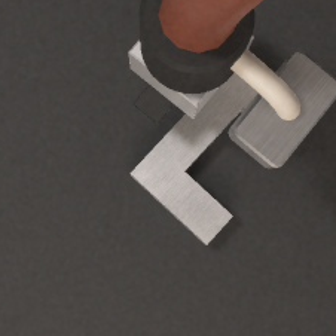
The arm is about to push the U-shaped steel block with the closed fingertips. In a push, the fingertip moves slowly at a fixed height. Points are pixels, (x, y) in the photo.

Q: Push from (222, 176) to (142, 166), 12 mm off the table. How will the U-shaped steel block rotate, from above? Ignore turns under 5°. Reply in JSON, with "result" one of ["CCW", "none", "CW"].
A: {"result": "CW"}
